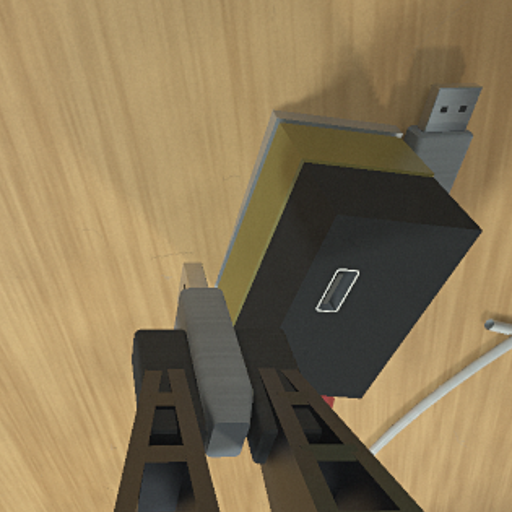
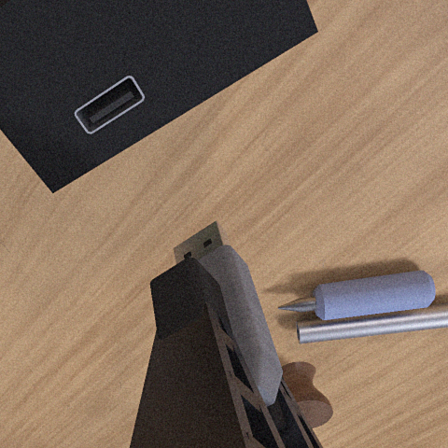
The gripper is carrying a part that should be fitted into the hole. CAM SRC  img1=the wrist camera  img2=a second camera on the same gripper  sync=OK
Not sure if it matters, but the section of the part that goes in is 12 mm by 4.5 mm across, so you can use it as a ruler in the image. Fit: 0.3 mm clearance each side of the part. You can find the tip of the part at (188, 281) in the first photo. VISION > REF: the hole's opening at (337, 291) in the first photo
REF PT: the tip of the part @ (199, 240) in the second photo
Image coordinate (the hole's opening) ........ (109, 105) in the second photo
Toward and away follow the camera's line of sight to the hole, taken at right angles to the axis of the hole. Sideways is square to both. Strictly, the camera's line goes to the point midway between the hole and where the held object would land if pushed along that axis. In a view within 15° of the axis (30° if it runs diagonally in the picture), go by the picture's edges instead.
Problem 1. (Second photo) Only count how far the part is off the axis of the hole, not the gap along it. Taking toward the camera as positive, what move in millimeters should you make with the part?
36.4 mm

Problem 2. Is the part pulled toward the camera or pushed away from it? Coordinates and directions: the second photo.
pushed

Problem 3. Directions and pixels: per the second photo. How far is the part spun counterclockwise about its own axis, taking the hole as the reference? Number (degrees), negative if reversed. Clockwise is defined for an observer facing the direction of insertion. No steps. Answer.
7
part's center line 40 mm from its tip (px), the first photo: (218, 405)
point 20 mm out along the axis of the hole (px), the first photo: (365, 345)
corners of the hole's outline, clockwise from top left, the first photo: (338, 269), (358, 271), (335, 311), (316, 309)
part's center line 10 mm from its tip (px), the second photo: (206, 267)
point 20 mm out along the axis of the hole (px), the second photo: (114, 157)
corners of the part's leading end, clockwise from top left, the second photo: (172, 247), (216, 219), (226, 231), (183, 259)
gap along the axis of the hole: 1.4 mm
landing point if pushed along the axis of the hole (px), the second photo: (198, 236)
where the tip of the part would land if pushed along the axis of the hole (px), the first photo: (188, 278)
